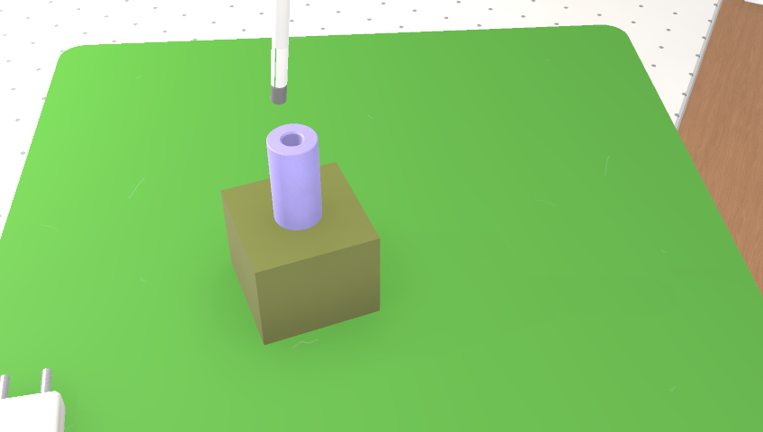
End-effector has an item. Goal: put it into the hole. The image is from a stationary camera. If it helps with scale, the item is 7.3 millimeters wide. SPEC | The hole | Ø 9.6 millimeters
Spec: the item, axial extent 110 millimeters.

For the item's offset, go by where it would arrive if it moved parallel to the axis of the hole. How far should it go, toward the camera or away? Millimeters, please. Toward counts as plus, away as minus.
+15 mm
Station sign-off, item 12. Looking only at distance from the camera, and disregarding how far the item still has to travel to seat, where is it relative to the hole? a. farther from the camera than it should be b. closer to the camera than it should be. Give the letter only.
a
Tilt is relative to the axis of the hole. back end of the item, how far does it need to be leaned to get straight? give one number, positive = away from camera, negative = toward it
+7°
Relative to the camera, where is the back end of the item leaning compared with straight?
Toward the camera
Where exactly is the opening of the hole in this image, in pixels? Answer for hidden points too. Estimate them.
(292,138)
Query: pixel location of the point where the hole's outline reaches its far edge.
(291,132)
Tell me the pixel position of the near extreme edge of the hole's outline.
(292,145)
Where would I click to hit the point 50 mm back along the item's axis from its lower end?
(281,11)
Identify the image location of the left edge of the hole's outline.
(281,139)
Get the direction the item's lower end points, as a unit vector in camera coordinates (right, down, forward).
[-0.11, 0.65, 0.75]
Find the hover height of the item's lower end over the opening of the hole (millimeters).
10 mm
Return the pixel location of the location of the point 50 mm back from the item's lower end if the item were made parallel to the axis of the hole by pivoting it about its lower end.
(269,3)
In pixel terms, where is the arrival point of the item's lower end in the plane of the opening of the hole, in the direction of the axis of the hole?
(280,119)
